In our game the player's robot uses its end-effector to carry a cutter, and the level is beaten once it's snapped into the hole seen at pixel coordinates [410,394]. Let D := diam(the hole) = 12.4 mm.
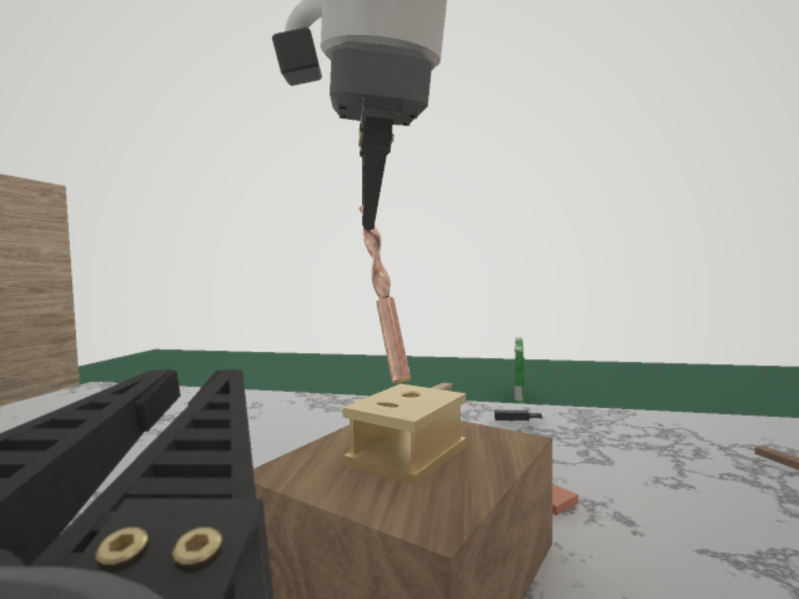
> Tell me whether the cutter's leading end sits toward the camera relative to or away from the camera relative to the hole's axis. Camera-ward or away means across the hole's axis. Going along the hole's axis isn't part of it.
Toward

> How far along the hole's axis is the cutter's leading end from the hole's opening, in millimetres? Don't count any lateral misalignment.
13.3 mm

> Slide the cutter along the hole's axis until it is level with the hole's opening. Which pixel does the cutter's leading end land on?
(402, 403)

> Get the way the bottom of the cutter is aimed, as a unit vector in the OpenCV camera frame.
[0.20, 0.95, -0.22]

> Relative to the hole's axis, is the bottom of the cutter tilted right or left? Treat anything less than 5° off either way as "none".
Right

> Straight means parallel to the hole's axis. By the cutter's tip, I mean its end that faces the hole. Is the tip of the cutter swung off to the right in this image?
Yes.

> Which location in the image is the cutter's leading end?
(401, 381)

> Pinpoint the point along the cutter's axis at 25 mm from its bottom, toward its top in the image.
(393, 340)

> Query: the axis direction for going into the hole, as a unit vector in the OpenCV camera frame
[0.02, 1.00, 0.06]

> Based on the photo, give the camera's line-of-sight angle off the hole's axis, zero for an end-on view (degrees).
74°

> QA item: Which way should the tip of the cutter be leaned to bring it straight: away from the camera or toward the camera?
The tip should be leaned 16° away from the camera.

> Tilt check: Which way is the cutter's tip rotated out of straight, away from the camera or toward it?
The tip is rotated 16° toward the camera.

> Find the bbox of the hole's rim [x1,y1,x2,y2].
[401, 391, 420, 396]

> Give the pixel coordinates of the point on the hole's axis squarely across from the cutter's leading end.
(410, 373)

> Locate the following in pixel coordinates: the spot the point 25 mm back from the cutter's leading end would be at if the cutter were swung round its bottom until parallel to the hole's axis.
(400, 339)
